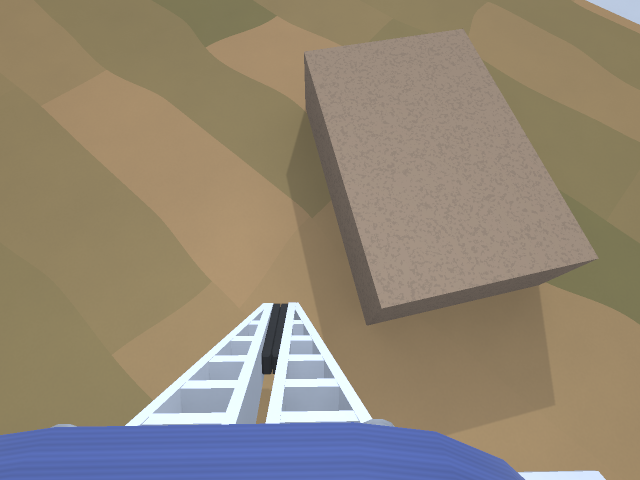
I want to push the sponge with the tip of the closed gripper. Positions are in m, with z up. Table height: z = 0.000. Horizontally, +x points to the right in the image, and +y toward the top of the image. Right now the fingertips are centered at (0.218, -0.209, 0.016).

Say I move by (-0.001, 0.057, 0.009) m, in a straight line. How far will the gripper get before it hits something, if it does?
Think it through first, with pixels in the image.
Path of the gripper's tip: (281, 311) to (284, 146)
Height above the table: 0.016 m to 0.026 m
Nothing is in the way.
Answer: All the way

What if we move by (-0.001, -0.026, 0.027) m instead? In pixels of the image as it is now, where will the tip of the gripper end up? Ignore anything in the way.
(259, 405)

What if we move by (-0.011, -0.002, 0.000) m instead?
(246, 317)

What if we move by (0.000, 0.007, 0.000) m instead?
(282, 288)
